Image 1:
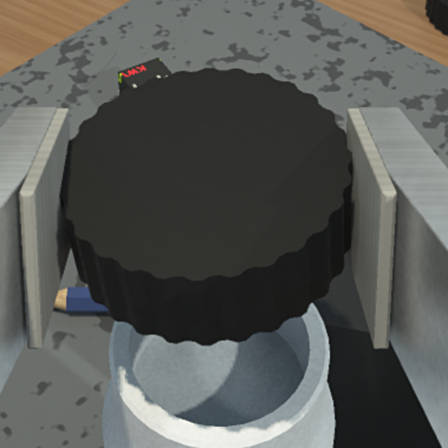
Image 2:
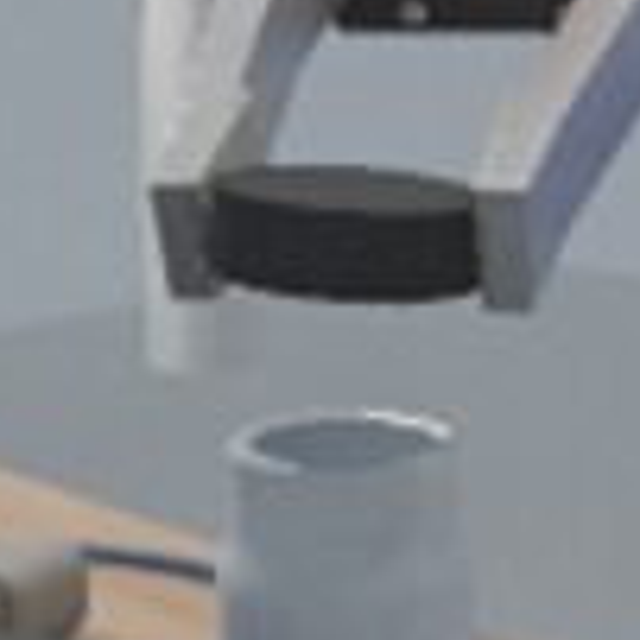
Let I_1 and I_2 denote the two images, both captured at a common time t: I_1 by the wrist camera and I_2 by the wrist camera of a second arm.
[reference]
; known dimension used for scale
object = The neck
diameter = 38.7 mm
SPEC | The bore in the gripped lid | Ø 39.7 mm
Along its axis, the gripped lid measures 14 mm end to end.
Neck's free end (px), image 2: (343, 440)
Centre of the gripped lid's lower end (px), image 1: (211, 225)
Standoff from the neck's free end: 28 mm
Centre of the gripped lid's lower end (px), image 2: (346, 274)

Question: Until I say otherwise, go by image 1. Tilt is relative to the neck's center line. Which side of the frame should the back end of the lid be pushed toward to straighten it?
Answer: Right

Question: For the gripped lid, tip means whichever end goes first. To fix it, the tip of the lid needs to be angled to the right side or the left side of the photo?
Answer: It needs to be angled to the left side.
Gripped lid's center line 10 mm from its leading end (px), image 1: (206, 181)
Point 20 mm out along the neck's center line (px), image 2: (342, 322)
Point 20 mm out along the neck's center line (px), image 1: (220, 269)

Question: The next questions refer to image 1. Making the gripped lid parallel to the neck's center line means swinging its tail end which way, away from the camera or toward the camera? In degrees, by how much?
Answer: 1 deg toward
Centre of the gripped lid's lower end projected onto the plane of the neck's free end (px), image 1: (211, 332)
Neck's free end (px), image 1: (219, 342)
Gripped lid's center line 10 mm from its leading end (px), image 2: (350, 213)
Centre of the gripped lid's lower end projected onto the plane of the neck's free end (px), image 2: (348, 444)

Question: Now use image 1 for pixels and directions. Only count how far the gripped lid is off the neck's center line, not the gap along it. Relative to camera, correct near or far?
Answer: Near

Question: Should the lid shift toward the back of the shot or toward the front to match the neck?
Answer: Toward the front
